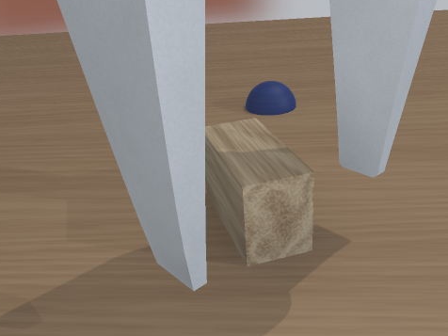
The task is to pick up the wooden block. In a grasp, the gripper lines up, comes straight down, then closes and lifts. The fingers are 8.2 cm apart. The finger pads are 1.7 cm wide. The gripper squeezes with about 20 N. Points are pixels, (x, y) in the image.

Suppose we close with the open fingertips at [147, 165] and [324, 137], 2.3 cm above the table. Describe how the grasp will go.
It's held firmly, and lifts cleanly.
